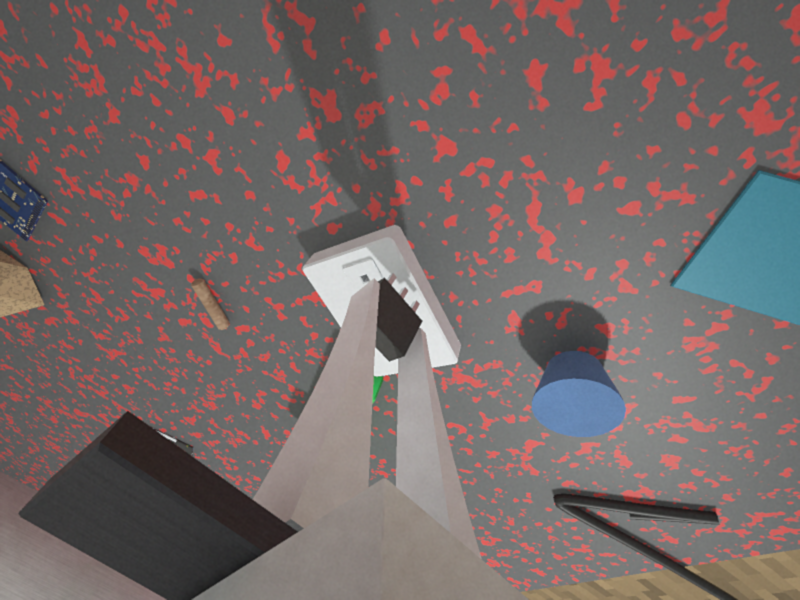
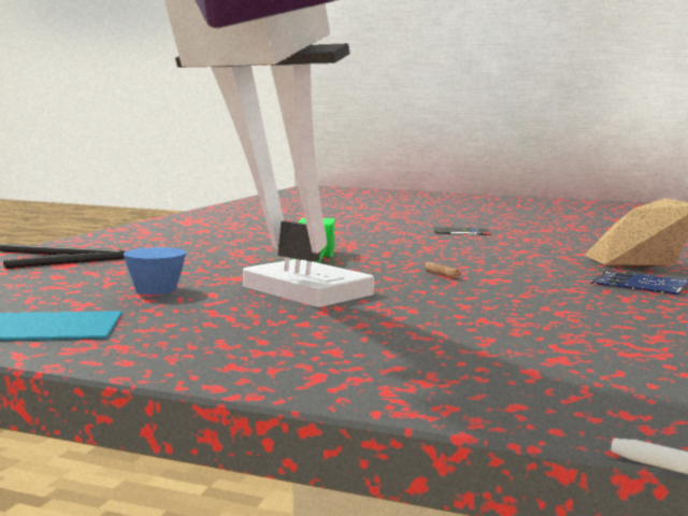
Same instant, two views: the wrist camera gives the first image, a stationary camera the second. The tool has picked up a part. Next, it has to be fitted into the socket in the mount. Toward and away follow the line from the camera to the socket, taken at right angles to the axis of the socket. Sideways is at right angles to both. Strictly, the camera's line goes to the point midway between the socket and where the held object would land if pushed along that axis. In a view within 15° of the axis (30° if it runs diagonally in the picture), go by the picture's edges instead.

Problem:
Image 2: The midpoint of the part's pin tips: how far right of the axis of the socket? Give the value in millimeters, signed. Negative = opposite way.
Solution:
-13.3
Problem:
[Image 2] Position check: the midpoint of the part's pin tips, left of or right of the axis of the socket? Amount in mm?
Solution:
13.3 mm left
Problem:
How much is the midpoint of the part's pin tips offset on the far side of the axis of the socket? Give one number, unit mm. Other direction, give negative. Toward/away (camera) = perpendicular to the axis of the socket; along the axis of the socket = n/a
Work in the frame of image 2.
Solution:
-10.6
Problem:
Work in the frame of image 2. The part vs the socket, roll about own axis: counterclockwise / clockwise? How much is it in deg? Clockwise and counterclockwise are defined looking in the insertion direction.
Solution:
14.5° counterclockwise
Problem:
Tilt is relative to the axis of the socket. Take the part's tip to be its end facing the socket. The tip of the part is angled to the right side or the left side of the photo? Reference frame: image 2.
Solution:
It is angled to the left side.
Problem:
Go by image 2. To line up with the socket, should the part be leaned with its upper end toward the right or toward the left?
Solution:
Its upper end should be leaned toward the left.
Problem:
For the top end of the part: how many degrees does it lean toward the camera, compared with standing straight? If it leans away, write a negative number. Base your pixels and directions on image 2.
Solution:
-4.5°
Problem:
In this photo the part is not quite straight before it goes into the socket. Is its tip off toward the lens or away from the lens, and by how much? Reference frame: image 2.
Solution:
Toward the lens, 4.5°
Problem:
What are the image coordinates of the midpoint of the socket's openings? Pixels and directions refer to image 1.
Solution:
[373, 292]
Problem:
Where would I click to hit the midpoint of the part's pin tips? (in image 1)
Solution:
[404, 289]
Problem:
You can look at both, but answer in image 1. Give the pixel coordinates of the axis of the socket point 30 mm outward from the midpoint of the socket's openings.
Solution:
[350, 335]
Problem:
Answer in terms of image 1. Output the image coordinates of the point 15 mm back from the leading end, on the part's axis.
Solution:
[391, 311]
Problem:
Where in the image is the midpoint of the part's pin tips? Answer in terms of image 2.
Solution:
[296, 273]
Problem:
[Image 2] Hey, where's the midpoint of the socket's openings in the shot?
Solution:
[318, 274]
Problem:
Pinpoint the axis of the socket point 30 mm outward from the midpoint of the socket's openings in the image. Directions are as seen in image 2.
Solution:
[318, 227]
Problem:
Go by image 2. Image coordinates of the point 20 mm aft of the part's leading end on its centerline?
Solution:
[300, 241]
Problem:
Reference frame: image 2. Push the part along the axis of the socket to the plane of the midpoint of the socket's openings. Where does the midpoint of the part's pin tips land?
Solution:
[296, 277]
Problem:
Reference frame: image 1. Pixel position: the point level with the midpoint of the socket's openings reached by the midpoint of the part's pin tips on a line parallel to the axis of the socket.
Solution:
[406, 286]
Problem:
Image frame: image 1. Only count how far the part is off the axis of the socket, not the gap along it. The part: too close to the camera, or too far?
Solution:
Too close
